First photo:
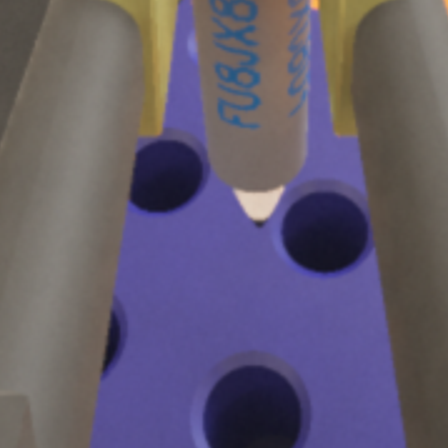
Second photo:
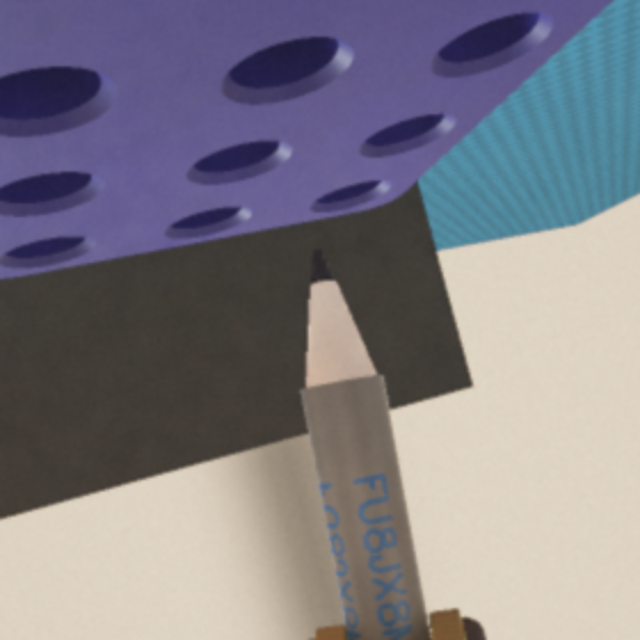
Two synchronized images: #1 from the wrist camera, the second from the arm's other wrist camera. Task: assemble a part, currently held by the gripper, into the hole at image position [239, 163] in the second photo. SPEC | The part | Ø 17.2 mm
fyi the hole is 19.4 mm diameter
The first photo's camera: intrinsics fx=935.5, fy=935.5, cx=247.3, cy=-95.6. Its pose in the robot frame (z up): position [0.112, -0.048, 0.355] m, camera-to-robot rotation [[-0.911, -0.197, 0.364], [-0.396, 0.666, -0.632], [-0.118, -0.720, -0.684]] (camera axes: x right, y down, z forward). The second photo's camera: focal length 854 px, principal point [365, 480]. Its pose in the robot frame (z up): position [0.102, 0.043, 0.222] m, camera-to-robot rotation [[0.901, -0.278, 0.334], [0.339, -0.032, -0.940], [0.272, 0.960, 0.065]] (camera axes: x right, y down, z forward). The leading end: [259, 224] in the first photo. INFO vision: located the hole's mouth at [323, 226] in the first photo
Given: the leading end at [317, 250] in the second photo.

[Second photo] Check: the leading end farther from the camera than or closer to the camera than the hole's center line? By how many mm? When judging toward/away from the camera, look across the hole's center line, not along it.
closer, 12.5 mm
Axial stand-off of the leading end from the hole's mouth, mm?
24.7 mm
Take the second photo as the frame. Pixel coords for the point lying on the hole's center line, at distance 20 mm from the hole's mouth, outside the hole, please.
[265, 254]
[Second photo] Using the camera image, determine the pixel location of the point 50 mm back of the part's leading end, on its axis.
[362, 491]
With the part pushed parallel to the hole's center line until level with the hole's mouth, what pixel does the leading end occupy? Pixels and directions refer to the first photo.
[272, 281]
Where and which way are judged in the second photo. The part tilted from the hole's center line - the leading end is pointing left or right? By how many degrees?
right, 5°
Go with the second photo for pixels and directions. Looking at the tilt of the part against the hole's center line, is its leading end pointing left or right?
right
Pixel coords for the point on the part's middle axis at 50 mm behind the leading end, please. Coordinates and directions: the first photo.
[254, 68]
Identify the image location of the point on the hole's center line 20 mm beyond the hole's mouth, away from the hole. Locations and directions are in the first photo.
[317, 179]
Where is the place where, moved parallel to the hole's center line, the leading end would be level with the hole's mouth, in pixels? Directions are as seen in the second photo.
[283, 130]
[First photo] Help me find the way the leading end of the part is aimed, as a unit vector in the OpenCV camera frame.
[0.03, 0.72, 0.69]
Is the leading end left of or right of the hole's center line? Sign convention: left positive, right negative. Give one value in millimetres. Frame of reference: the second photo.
-10.6
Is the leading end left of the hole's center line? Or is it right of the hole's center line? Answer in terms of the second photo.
right
